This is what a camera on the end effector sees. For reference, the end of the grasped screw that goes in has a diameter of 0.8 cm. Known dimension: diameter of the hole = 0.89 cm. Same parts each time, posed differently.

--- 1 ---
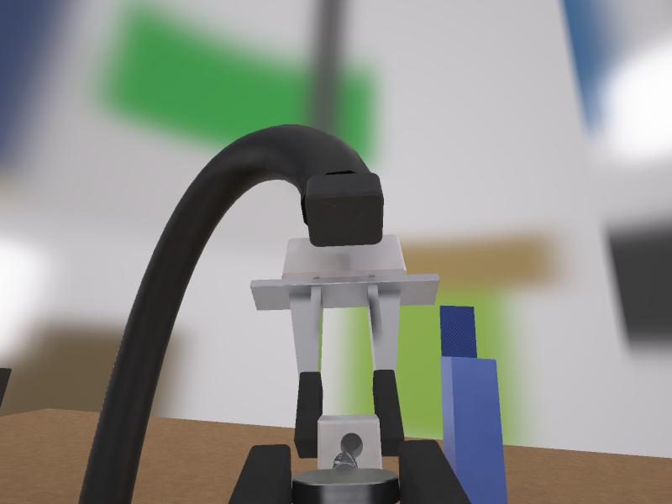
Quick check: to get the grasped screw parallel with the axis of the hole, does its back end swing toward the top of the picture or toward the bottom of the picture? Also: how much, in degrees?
3.9° down
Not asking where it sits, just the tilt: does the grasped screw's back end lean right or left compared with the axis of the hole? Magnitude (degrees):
0.9° right
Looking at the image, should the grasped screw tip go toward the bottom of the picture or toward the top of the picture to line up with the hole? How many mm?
1.9 mm up
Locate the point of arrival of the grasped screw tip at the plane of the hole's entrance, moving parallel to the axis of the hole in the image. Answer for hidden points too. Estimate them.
[345, 450]

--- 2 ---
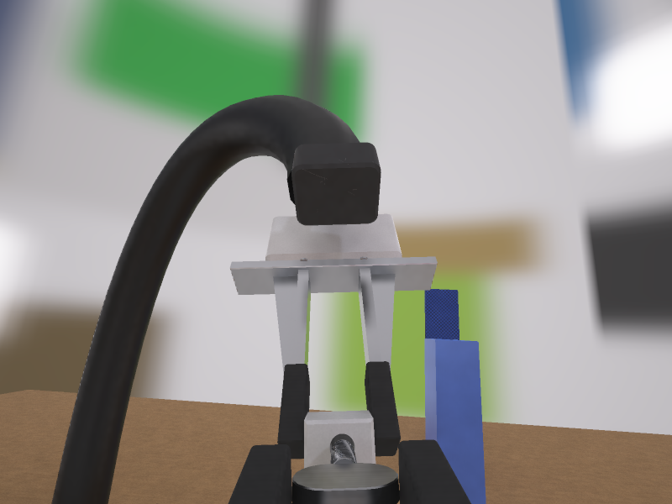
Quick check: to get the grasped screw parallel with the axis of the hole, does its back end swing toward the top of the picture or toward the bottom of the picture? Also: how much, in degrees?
0.0°
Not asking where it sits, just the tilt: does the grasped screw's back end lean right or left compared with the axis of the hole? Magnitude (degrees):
0.0°
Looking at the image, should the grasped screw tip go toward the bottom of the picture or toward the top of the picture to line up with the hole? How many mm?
0.0 mm
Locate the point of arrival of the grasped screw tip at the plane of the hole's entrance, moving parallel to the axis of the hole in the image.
[342, 447]

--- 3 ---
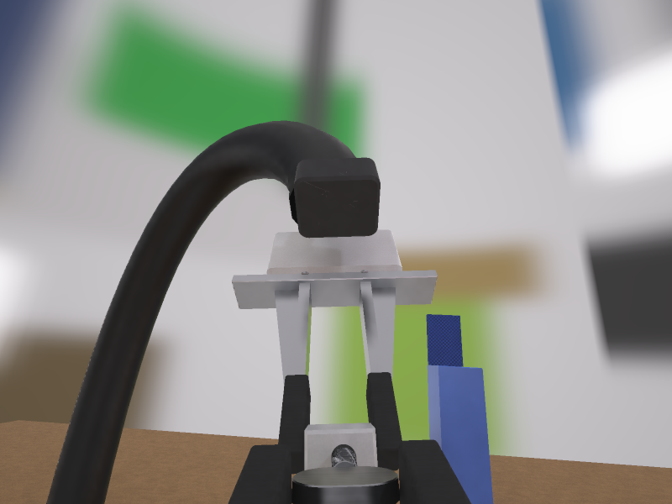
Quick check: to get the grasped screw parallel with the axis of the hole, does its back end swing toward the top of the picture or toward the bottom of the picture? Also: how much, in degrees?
0.0°
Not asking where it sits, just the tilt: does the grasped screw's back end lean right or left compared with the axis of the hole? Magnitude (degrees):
0.8° left
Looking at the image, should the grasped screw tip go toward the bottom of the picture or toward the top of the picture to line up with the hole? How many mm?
0.2 mm down
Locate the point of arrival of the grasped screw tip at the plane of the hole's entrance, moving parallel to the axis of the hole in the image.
[343, 458]

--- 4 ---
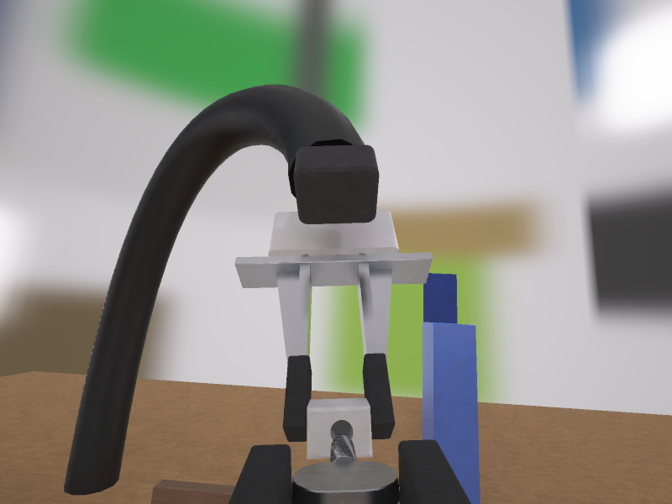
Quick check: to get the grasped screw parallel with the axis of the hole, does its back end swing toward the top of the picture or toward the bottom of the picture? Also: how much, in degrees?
0.0°
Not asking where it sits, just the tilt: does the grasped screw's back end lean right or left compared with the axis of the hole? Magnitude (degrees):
0.2° right
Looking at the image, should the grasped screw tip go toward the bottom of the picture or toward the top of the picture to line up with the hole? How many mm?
0.2 mm up
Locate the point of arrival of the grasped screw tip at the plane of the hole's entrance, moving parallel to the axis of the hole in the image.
[341, 432]

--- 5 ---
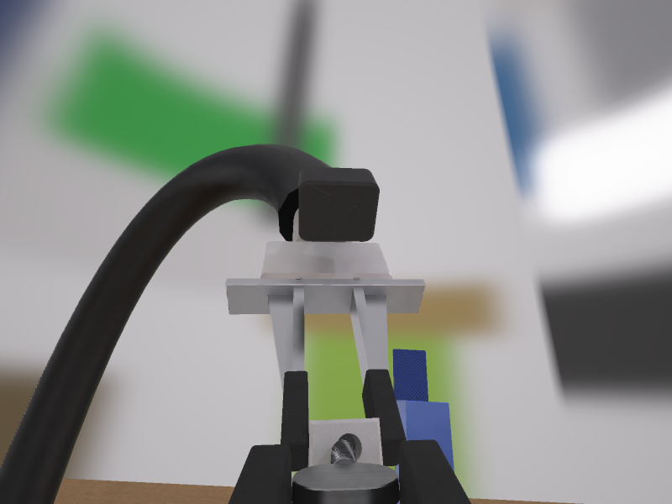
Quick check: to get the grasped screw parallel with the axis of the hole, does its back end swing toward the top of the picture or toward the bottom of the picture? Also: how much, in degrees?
10.2° up
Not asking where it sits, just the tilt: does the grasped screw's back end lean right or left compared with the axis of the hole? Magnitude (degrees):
5.6° left
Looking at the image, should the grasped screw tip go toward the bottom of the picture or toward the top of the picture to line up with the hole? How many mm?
1.1 mm up
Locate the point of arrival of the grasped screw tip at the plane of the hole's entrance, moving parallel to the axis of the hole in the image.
[342, 451]

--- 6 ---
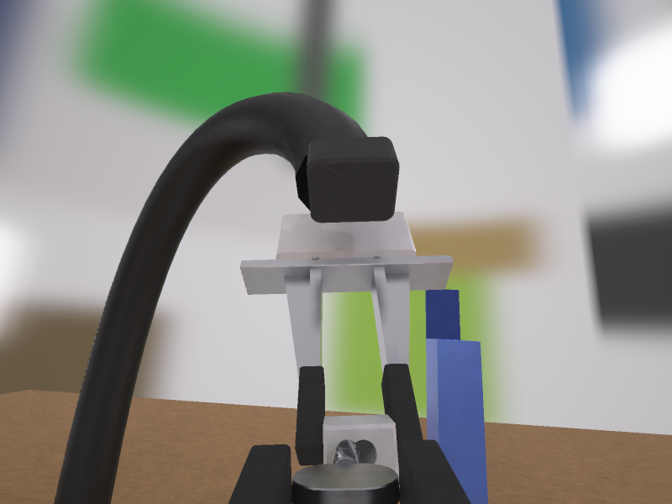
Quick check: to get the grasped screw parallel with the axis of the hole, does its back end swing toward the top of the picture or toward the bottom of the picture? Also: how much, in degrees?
0.1° up
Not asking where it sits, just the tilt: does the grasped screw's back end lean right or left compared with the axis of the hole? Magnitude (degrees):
3.2° left
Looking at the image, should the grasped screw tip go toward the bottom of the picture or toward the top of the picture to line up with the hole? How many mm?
0.8 mm down
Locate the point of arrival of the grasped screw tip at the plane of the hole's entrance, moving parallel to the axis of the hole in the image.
[347, 451]

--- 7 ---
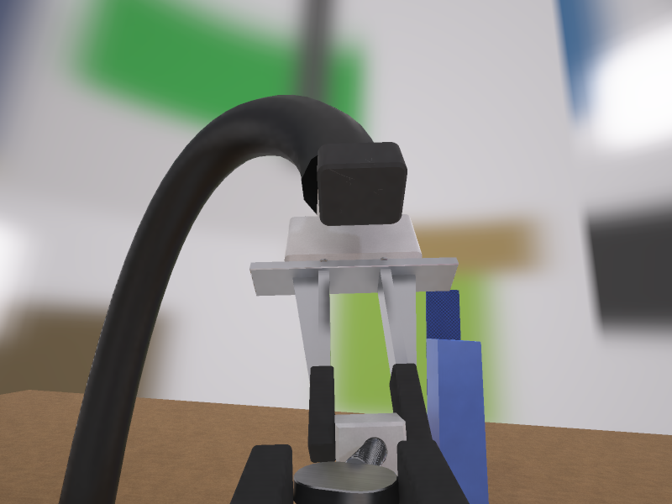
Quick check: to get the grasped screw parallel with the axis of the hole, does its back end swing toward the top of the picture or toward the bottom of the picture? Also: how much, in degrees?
1.6° up
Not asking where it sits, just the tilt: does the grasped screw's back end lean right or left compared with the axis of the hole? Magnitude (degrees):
21.3° left
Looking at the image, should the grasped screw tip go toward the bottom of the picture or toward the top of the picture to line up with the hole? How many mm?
1.6 mm down
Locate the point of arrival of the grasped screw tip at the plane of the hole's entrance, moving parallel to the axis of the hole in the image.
[373, 446]

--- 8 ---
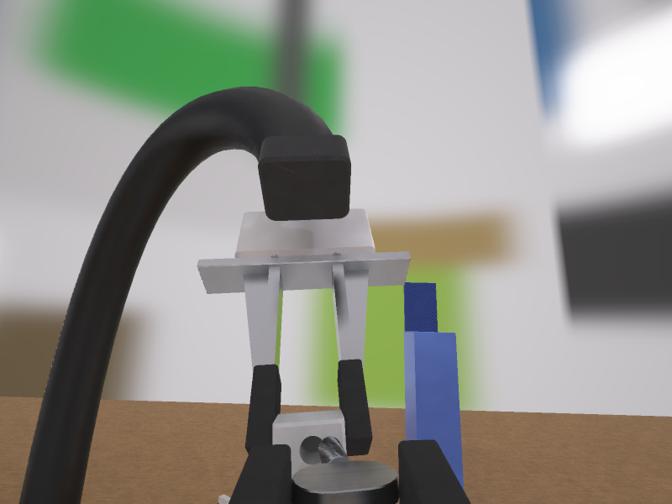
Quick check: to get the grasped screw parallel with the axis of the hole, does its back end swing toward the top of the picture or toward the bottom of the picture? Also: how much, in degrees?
1.4° up
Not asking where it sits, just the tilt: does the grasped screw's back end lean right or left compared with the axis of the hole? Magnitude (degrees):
5.5° right
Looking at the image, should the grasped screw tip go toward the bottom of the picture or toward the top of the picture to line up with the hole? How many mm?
1.1 mm down
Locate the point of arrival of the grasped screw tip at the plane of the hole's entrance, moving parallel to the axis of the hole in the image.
[329, 446]
